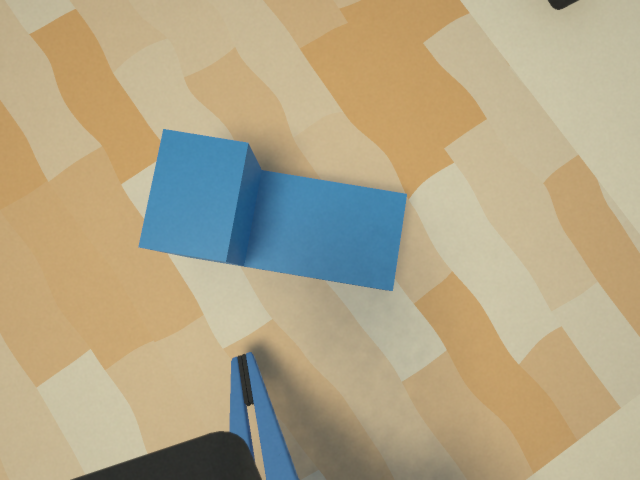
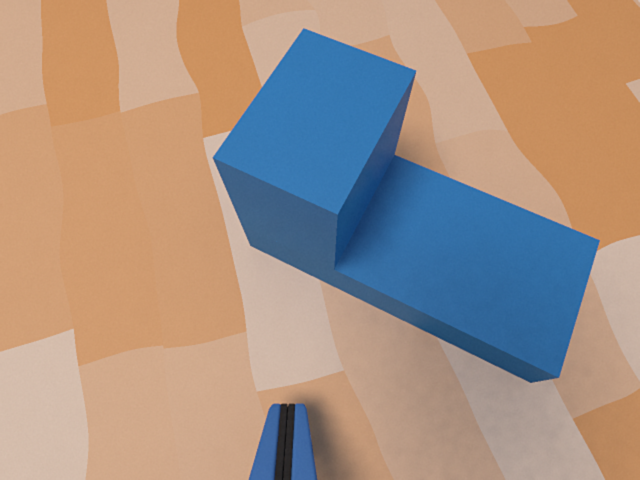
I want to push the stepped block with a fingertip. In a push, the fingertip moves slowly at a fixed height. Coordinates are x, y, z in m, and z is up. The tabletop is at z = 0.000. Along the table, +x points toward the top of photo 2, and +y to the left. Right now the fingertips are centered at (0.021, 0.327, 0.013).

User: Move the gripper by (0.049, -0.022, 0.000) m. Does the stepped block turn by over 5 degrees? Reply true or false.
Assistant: false

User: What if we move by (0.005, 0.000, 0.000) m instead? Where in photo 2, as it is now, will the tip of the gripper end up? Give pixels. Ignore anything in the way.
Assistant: (288, 389)
